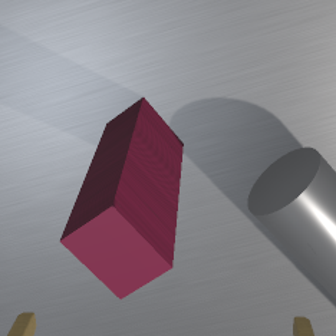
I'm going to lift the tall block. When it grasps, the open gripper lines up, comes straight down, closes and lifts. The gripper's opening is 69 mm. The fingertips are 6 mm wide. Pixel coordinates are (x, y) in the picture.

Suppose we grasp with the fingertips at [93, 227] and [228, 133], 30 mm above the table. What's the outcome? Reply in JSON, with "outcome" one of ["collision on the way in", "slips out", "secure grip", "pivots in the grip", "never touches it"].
{"outcome": "secure grip"}
